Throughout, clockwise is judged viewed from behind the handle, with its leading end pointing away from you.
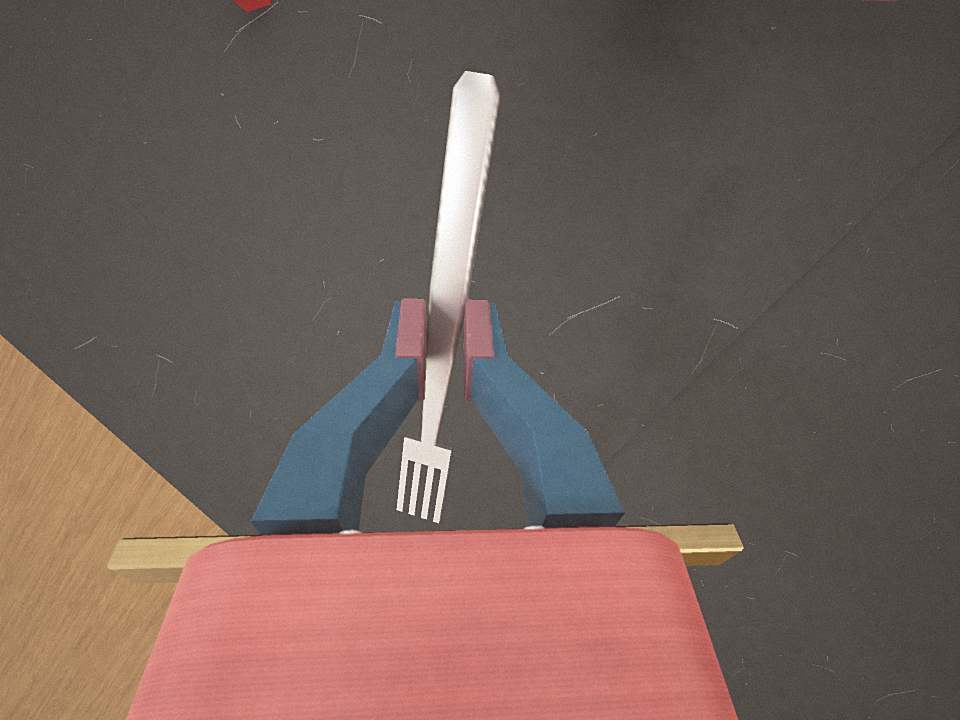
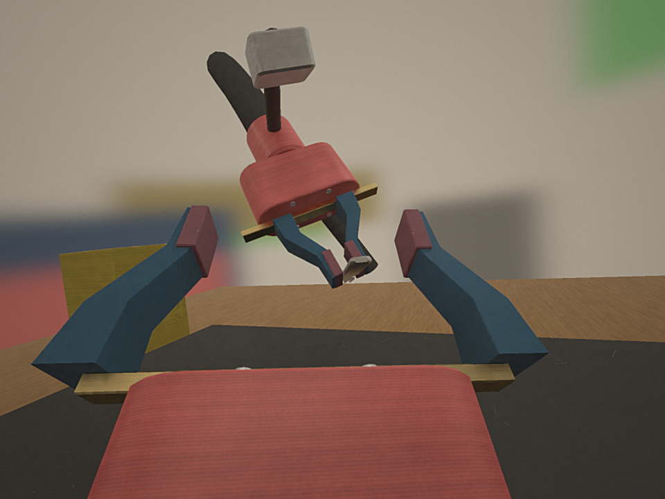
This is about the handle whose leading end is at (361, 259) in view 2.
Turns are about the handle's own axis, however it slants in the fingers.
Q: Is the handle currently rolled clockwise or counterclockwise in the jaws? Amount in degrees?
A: 18 degrees counterclockwise

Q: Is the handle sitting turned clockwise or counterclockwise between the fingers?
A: counterclockwise
